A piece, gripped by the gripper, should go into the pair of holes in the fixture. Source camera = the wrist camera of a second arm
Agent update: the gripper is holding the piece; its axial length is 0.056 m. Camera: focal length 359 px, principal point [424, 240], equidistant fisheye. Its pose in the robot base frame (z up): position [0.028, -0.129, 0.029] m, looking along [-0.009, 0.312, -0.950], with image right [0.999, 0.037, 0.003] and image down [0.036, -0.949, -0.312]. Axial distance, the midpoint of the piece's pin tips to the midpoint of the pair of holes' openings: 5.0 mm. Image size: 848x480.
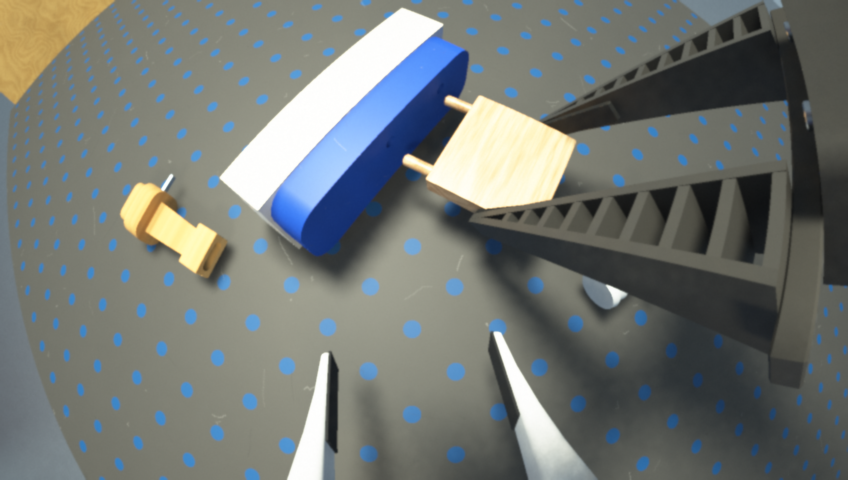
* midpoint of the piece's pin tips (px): [426, 127]
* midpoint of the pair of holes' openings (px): [416, 113]
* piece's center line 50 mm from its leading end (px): [540, 181]
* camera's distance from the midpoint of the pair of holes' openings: 14.5 cm
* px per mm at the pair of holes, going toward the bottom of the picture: 2.5
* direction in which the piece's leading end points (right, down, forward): [-0.87, -0.46, 0.19]
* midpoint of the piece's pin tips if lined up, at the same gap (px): [426, 119]
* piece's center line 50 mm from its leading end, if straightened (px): [533, 193]
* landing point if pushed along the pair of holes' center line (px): [416, 122]
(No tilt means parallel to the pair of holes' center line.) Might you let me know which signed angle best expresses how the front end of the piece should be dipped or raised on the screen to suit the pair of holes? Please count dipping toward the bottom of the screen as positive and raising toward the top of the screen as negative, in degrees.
-6°
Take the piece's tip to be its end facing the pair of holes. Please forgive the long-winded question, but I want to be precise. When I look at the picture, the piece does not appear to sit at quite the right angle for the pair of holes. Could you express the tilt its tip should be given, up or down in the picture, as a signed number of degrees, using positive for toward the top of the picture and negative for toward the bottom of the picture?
+6°
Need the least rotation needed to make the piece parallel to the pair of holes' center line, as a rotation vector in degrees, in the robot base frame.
[1, 2, -6]
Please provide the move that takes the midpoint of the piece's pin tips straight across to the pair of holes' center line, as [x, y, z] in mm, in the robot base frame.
[0.2, 0.3, 5.3]
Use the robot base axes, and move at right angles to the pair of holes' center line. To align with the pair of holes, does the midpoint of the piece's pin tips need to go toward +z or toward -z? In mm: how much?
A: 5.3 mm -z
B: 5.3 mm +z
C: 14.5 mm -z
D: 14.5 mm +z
B
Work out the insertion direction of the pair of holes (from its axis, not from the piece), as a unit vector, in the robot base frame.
[-0.84, 0.55, 0.00]
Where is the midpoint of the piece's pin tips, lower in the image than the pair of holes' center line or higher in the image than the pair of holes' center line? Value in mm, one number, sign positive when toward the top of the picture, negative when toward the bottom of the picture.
-3.1
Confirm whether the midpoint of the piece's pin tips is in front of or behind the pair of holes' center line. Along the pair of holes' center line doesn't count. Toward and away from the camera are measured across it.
behind
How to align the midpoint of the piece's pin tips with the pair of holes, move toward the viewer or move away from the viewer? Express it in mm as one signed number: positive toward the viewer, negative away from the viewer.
4.4
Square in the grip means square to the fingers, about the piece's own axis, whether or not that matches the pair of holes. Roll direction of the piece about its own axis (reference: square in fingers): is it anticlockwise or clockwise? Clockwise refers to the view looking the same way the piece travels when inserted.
anticlockwise
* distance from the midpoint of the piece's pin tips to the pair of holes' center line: 5.3 mm
